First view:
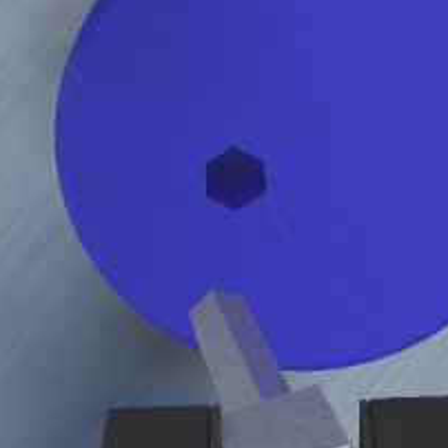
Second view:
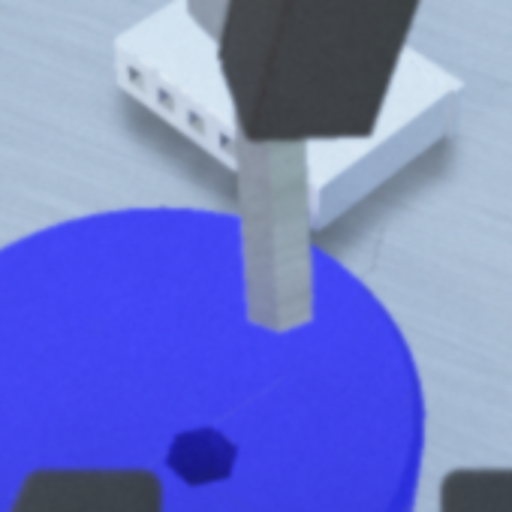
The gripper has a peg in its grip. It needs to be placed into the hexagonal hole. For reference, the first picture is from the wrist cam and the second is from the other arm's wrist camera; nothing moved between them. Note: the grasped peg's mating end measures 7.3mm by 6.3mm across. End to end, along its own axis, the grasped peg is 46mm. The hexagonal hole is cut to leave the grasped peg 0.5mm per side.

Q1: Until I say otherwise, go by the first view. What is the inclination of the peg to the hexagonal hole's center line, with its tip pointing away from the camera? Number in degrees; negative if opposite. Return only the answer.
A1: +2

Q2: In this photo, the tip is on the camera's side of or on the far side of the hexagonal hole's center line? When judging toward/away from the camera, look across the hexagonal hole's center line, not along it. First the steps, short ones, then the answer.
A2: The first view: tip at [220, 318], hexagonal hole at [235, 179]
The second view: tip at [280, 308], hexagonal hole at [201, 455]
Let g be the gap along the axis, d the offset away from the first view's camera, and s the offset to the right in the first view
s ≈ -0.9 mm
In the first view it looks 15.5 mm out along the axis: 0.31 g + 0.95 d + 0.01 s = 15.5
In the second view it looks 14.2 mm out along the axis: 0.56 g + 0.09 d + 0.82 s = 14.2
Solving: g = 25.4 mm, d = 8.0 mm
So: far side

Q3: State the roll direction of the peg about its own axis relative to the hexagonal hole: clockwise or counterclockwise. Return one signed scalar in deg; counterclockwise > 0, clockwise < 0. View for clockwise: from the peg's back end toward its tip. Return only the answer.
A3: +12

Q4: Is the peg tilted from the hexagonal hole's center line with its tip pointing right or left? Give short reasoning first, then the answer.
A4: Tip at [220, 318]
30 mm back along its center line: [273, 436]
If it were straight, that would be at [212, 443]
The difference has a component of 60.1 px right
At about 10.74 px/mm, that's 60.1 / 10.74 = 5.6 mm
Its back end leans asin(5.6 / 30) = 11° that way, so its tip points left
So: left
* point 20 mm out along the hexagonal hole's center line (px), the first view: [232, 233]
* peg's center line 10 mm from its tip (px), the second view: [276, 228]
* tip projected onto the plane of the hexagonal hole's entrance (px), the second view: [276, 452]
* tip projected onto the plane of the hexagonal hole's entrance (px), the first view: [224, 240]

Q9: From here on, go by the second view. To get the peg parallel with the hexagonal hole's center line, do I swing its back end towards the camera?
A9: yes
